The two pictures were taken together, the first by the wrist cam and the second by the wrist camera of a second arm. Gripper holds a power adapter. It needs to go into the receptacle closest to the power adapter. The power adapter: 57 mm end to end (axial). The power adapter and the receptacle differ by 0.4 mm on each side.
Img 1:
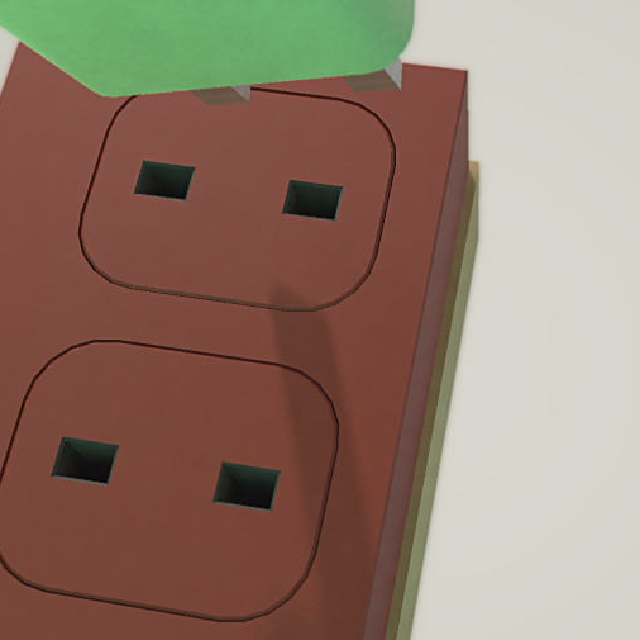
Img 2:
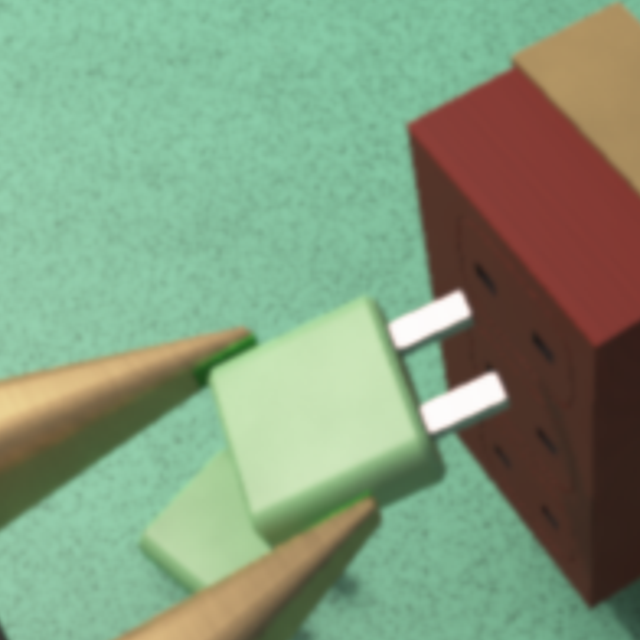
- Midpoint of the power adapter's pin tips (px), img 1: (304, 85)
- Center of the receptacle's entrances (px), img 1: (238, 190)
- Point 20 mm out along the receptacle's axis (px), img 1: (208, 112)
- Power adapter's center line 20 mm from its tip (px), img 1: (236, 17)
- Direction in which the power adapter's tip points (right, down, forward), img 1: [0.31, 0.17, 0.94]
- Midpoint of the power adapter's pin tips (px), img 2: (486, 347)
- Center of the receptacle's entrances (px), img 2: (513, 313)
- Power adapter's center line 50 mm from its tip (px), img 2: (269, 449)
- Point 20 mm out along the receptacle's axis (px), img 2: (436, 359)
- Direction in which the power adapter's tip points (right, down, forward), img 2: [0.91, -0.42, -0.04]
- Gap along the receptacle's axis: 13 mm
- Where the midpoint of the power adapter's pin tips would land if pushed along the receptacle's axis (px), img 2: (537, 316)
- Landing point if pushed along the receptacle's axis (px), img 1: (316, 136)
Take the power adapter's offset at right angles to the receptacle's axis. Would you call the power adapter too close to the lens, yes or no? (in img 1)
No
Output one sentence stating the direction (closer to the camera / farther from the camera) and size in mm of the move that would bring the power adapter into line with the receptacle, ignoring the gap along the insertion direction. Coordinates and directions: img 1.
Move it 5 mm closer to the camera.
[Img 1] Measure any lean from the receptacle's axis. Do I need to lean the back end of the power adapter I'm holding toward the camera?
No.
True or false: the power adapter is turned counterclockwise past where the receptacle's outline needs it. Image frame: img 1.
True
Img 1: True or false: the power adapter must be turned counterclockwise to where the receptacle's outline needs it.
False
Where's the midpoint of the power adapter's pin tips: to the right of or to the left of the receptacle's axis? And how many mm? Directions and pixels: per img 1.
Right, 13 mm
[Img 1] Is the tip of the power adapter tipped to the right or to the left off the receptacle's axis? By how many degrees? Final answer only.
Right, 18°
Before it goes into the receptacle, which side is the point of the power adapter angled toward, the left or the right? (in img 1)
It's angled toward the right.
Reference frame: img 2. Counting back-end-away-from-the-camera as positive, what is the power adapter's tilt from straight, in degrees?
18 degrees
